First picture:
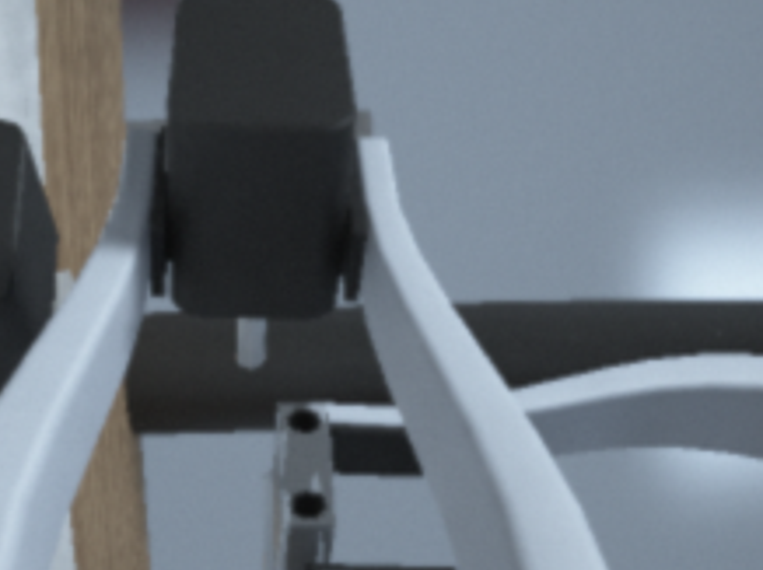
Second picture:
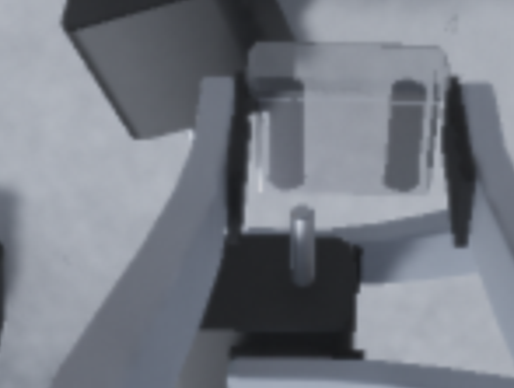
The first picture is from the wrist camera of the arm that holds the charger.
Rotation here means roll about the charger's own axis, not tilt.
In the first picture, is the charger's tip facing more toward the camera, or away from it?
away
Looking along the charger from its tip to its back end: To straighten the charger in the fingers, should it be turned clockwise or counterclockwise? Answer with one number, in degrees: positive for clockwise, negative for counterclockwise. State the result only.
-0.1
